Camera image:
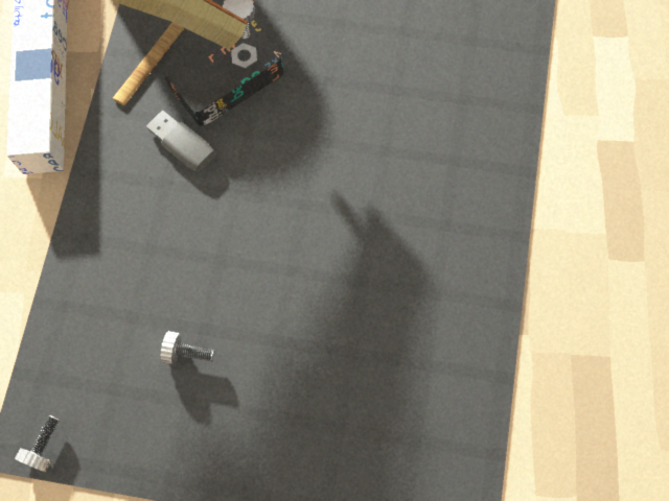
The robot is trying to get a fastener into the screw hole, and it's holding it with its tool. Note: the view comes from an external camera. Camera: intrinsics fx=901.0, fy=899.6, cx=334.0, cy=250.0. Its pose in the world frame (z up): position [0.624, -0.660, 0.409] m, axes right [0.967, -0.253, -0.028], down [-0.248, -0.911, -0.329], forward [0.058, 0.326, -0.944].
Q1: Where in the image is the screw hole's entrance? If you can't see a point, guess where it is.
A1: [244, 55]

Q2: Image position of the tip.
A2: [244, 33]

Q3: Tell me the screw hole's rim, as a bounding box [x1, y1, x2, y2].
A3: [237, 49, 250, 61]

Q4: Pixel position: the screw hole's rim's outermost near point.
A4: [245, 61]

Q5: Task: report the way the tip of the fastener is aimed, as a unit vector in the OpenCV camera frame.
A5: [0.03, 0.33, 0.94]

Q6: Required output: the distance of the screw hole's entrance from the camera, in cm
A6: 46.4 cm

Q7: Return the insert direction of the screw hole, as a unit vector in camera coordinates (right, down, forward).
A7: [0.03, 0.33, 0.94]

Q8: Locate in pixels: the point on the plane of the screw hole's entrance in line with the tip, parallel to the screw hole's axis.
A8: [248, 54]

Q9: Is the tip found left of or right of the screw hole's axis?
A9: Right

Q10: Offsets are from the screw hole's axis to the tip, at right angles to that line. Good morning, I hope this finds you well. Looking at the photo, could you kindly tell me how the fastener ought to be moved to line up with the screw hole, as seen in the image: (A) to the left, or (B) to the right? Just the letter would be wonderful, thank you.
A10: A

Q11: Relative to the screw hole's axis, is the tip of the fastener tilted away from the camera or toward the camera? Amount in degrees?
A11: 0 degrees

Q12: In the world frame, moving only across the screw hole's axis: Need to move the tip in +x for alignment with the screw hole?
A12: No

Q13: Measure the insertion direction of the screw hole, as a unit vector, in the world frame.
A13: [0.00, 0.00, -1.00]

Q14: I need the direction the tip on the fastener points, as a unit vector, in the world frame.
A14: [0.00, 0.00, -1.00]

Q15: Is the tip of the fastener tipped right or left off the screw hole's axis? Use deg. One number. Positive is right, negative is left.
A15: 0

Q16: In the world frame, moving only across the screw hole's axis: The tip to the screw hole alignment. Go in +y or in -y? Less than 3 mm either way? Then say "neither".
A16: neither
